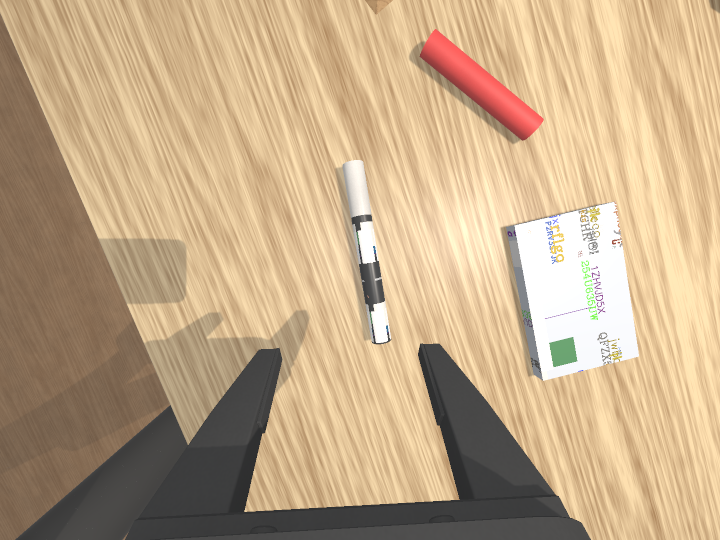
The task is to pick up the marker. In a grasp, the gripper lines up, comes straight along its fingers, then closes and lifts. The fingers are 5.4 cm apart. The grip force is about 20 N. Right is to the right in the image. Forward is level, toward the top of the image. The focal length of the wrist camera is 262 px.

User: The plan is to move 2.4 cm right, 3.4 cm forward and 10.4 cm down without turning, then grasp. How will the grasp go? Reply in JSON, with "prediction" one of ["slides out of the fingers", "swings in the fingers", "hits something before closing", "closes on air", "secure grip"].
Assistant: {"prediction": "secure grip"}
